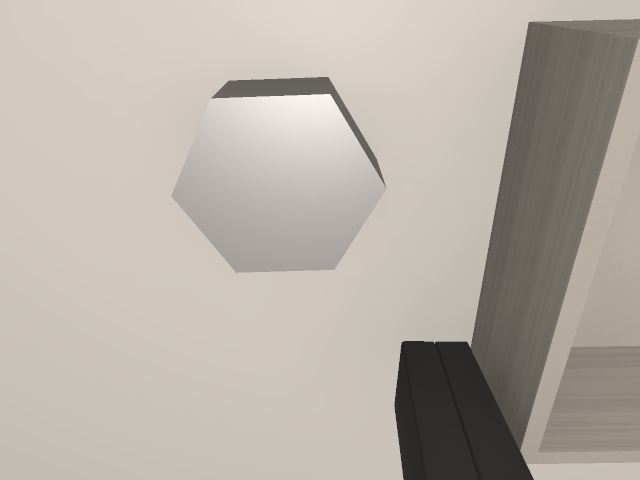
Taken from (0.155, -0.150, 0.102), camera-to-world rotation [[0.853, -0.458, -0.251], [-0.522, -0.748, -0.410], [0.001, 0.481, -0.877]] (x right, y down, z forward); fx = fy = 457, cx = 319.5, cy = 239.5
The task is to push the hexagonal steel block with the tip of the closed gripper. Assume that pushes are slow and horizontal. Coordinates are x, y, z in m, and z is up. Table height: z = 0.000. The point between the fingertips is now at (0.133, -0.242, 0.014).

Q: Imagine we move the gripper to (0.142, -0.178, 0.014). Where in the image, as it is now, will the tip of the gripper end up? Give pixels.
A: (336, 160)

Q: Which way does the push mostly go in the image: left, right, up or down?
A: up

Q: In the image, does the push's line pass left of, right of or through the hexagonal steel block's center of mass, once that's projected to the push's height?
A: Right of it

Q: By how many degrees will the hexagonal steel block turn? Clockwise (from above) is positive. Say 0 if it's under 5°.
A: -30

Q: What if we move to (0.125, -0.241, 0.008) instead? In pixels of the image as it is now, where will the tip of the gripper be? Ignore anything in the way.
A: (396, 371)

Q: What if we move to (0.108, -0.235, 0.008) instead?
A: (332, 380)

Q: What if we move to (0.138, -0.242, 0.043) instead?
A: (478, 473)
